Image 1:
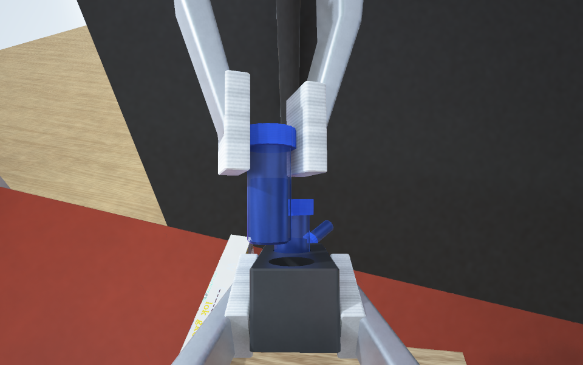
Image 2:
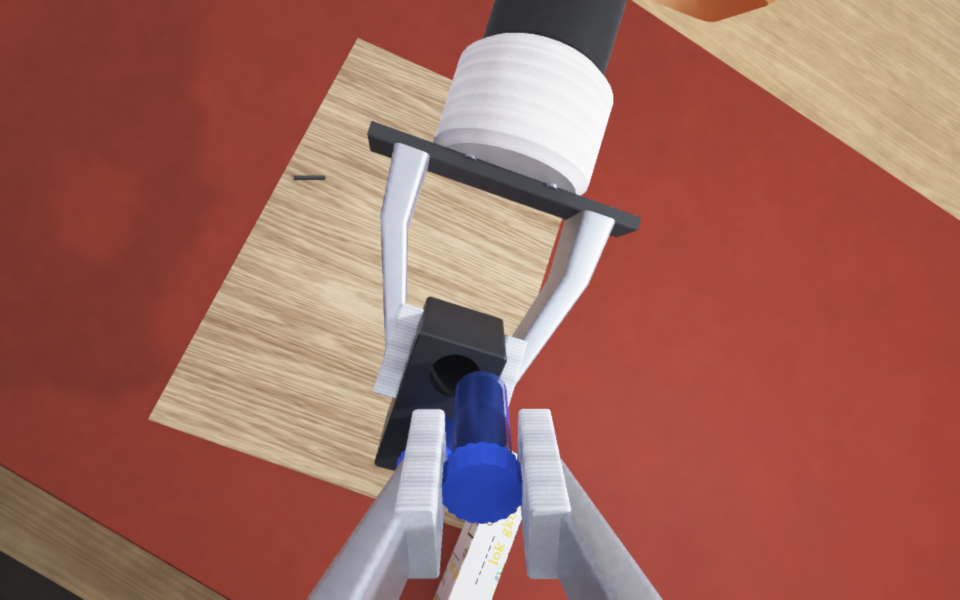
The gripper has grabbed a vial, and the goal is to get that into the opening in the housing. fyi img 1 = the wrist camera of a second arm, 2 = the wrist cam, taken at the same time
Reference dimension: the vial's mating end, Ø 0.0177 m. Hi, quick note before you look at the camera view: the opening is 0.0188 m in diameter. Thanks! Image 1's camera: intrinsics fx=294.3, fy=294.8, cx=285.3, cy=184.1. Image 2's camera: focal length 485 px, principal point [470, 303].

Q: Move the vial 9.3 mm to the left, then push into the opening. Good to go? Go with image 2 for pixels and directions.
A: Yes. It's already straight, so go ahead.
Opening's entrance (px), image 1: [291, 261]
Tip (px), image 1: [269, 242]
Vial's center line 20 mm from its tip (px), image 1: [269, 192]
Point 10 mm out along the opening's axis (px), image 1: [291, 236]
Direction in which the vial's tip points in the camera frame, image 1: [0.01, 1.00, -0.06]
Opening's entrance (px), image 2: [455, 376]
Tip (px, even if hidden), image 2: [481, 390]
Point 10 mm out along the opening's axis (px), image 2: [454, 393]
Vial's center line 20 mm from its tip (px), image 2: [481, 429]
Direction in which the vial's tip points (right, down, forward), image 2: [0.01, -0.44, 0.90]
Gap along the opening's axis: 8.2 mm
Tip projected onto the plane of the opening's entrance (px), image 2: [481, 377]
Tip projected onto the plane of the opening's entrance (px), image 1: [269, 262]

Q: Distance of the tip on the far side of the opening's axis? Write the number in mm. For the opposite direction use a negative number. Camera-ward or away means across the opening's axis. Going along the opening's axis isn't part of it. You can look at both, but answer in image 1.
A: -2.5
